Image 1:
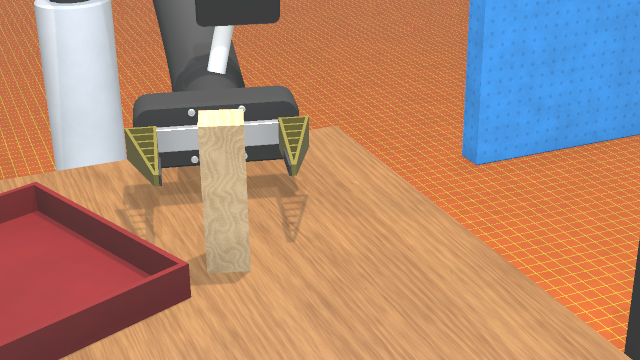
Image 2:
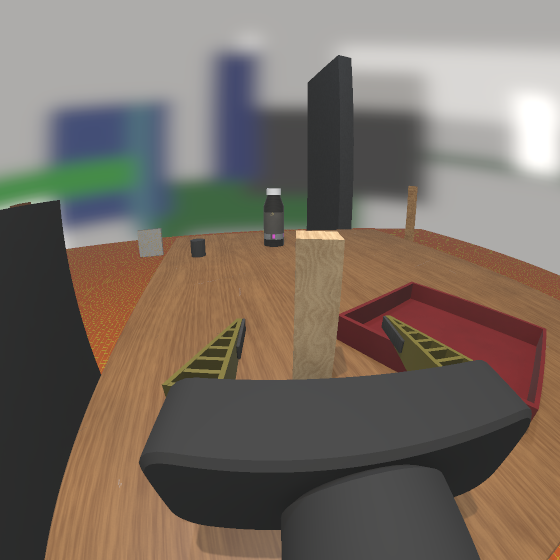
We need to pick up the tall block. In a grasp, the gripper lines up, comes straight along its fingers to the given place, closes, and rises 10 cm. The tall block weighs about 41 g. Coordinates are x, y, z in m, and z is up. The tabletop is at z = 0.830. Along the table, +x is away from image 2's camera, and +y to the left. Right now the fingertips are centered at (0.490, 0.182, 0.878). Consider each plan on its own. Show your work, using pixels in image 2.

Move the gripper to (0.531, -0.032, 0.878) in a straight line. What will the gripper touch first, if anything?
Path of the gripper's tip: (316, 323) to (521, 291)
Height above the table: 0.048 m to 0.048 m
After 0.046 m, a finger hits the tall block at (324, 312).
Answer: The tall block

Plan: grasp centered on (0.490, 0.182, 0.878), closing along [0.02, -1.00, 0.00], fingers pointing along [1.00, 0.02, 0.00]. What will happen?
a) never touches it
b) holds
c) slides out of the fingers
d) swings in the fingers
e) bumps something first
Open fingertips: (245, 324) and (382, 321)
Their height above the table: 0.048 m
Way in: clear.
Between the pads: nothing. They close 0.007 m short of it.
Answer: a

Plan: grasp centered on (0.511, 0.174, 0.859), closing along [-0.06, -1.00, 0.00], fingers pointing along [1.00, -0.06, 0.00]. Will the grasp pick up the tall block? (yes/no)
Open fingertips: (262, 331) and (378, 332)
Their height above the table: 0.029 m
Way in: clear.
The fingers overlap it by 0.014 m from their tips.
Width at the pads: 0.026 m
Once gripped, the pads press on it head-on.
Weight: about 41 g
Center of mass: (315, 308)
The pads can hold that.
Answer: yes

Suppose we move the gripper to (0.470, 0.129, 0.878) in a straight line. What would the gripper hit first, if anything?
Path of the gripper's tip: (316, 323) to (415, 337)
Height above the table: 0.048 m to 0.048 m
Nothing is in the way.
Answer: Nothing

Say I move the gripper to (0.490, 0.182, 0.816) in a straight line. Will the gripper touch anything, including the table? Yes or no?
Path of the gripper's tip: (316, 323) to (310, 402)
Height above the table: 0.048 m to -0.014 m
After 0.027 m, the body of the gripper hits the table at (227, 490).
Answer: Yes

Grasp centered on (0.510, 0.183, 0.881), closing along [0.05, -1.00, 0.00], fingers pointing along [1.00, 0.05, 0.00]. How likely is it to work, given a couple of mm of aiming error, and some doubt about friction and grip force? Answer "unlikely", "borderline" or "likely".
Open fingertips: (247, 305) and (370, 302)
Their height above the table: 0.051 m
Way in: clear.
The fingers overlap it by 0.014 m from their tips.
Width at the pads: 0.026 m
Once gripped, the pads press on it head-on.
Weight: about 41 g
Center of mass: (315, 308)
The pads can hold that.
Answer: likely

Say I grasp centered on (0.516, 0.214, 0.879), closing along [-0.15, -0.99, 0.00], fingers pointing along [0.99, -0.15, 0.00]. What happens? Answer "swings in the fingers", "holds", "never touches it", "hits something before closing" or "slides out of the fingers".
Open fingertips: (204, 299) and (322, 307)
Their height above the table: 0.049 m
Way in: a finger hits the tall block at (323, 310).
Answer: hits something before closing

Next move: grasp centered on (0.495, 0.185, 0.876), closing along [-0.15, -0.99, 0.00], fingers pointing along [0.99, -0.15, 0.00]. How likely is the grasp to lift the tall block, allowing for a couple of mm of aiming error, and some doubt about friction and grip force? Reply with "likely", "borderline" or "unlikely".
Open fingertips: (243, 317) and (377, 326)
Their height above the table: 0.046 m
Way in: clear.
Between the pads: nothing. They close 0.003 m short of it.
Answer: unlikely
